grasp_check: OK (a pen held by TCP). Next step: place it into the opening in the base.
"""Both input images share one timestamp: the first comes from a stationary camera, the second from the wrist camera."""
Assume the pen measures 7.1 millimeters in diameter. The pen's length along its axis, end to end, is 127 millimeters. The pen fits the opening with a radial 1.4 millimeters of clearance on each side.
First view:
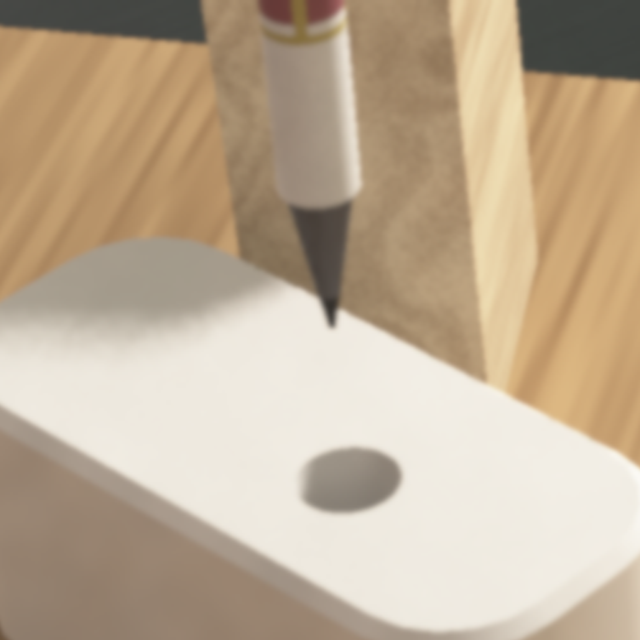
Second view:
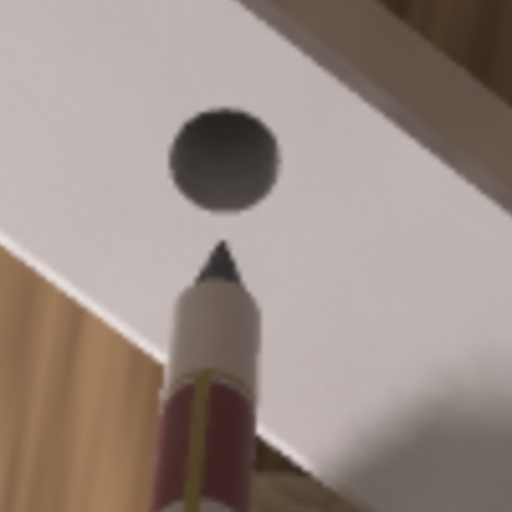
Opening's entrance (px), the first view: (348, 479)
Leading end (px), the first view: (332, 326)
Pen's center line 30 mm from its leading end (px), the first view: (303, 26)
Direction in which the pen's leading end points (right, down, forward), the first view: [-0.01, 0.79, 0.61]
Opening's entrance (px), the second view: (225, 161)
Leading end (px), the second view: (222, 244)
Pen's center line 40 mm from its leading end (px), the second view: (203, 477)
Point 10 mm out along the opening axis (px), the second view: (223, 201)
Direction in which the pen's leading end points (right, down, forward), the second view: [0.02, -0.38, 0.93]
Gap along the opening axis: 15.9 mm
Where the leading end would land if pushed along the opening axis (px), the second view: (224, 178)
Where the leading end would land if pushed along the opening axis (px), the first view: (350, 468)
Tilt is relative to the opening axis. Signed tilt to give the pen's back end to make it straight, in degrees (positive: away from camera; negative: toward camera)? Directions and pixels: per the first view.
-2°
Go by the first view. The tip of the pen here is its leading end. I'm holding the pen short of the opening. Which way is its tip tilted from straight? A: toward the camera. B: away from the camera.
A
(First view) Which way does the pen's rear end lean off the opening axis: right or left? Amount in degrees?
Right, 2°
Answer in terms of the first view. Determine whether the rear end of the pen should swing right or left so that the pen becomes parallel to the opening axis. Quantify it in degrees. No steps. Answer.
Left, 2°
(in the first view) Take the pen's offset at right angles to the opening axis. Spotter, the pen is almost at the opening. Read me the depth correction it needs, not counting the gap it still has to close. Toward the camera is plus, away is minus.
+1.6 mm
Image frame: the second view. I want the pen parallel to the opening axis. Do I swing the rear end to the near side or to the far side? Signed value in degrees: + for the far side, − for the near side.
-2
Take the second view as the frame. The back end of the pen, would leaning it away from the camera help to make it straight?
No
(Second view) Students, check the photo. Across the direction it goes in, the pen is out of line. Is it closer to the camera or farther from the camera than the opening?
Farther
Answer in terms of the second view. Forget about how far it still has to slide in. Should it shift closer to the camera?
Yes
